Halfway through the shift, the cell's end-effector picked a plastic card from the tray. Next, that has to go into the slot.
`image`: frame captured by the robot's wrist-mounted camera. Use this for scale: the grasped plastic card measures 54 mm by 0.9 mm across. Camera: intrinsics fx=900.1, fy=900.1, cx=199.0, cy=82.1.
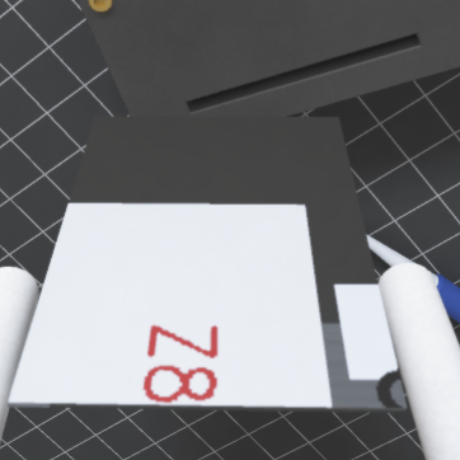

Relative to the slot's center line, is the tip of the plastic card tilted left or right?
left
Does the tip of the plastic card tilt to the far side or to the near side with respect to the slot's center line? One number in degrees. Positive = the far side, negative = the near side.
1
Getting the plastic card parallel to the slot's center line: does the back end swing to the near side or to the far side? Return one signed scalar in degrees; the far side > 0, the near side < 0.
1
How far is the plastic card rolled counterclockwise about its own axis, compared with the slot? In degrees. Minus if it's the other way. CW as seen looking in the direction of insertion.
-20
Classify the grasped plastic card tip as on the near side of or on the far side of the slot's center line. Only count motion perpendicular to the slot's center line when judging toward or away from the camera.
far side
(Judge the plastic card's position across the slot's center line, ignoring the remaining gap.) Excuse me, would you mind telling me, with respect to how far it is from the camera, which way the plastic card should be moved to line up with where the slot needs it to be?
Nearer the camera
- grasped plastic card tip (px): (216, 118)
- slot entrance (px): (300, 75)
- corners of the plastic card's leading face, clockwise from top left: (101, 115), (332, 116), (332, 120), (101, 119)
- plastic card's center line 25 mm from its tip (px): (214, 176)
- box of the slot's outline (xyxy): [186, 34, 420, 113]
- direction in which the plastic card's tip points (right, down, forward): [0.03, -0.42, 0.91]
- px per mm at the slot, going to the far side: 3.9
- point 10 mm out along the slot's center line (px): (301, 94)
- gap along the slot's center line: 15.3 mm
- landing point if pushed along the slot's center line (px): (220, 87)
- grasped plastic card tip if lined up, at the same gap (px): (301, 105)
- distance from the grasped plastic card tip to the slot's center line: 19.0 mm
